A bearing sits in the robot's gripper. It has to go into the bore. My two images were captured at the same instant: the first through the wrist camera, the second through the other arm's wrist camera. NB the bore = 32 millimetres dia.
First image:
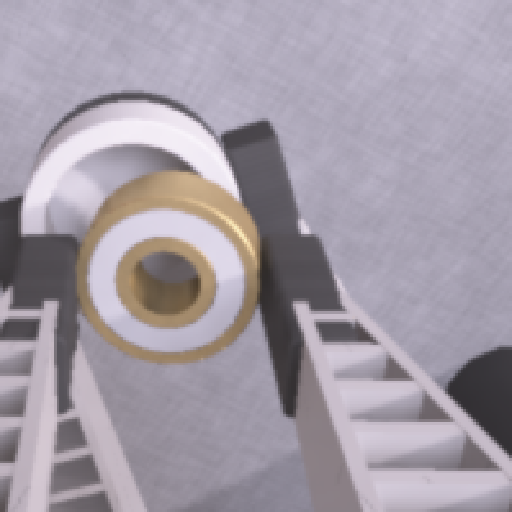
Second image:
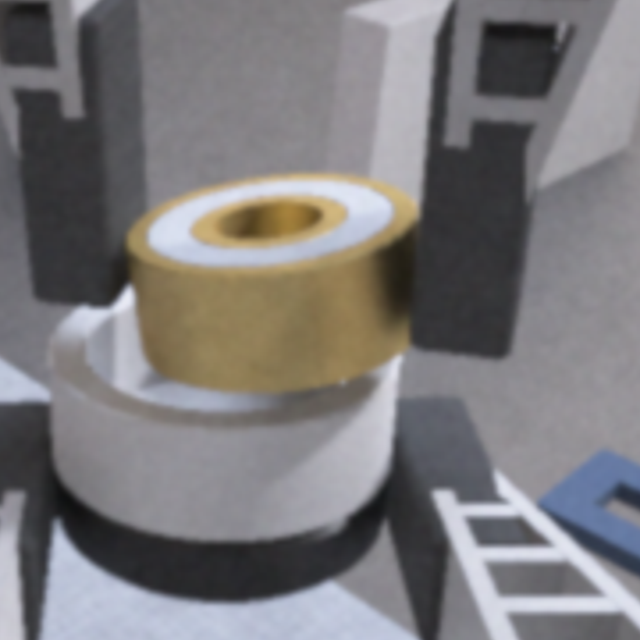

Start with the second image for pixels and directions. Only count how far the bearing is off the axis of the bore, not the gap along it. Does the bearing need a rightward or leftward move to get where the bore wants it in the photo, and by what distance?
Leftward, 6 mm
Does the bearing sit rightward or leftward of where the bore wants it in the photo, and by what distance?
Rightward, 6 mm
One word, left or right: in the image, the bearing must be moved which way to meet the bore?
left
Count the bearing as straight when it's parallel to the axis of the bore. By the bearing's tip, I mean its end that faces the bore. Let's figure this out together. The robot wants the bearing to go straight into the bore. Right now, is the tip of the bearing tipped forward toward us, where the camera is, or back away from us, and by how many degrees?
Forward toward us, 1.5 degrees.
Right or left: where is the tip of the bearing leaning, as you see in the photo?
right
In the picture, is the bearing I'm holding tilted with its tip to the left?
No
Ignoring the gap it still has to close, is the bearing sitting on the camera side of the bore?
Yes
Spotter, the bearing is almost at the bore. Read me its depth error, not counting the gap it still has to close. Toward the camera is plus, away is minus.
+5 mm
